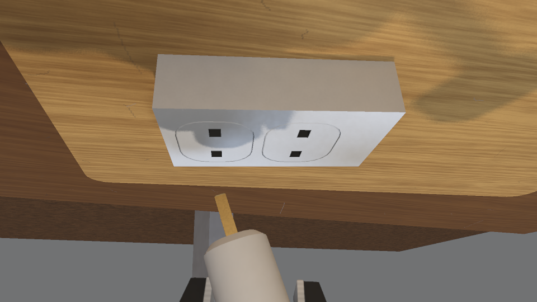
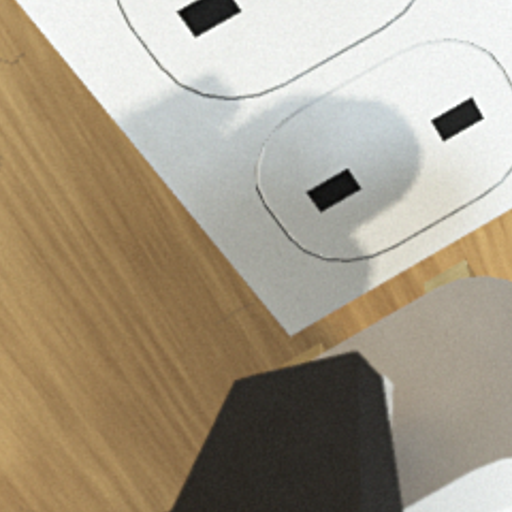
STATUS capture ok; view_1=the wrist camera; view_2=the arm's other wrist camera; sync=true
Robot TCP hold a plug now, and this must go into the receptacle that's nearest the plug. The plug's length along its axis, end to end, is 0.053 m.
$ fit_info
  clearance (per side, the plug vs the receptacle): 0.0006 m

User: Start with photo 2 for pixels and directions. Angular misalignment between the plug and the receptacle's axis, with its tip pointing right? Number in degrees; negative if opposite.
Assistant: +7
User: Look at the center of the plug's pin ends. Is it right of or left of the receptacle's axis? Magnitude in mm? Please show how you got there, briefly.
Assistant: Tip at (379, 322), receptacle at (396, 154)
Gap along the axis ≈ 32.3 mm
Pushed straight in, it lands at (324, 174)
Its miss has a component of 74.0 px left
Scale that way ≈ 6.55 px/mm
Offset = 74.0 / 6.55 = 11.3 mm
=> Left, 11.3 mm
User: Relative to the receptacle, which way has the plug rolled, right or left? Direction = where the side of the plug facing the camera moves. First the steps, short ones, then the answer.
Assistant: Across its tip, its midline runs from (287, 375) to (472, 268)
Matched to the receptacle, that would run from (284, 371) to (475, 273)
So it's rolled about 3° left
=> Left
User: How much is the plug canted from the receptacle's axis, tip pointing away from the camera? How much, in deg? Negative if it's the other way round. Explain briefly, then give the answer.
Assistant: If it were straight, the plug would be seen about 47° from end-on
It's seen about 32° from end-on
Its rear end leans 47 - 32 = 15° closer to the camera, so its tip points farther from the camera
=> +15
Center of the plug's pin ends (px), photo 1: (222, 207)
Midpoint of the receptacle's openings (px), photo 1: (215, 144)
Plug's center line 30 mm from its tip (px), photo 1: (246, 284)
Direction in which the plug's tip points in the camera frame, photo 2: [-0.11, -0.29, 0.95]
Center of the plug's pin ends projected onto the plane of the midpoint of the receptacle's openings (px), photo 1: (223, 133)
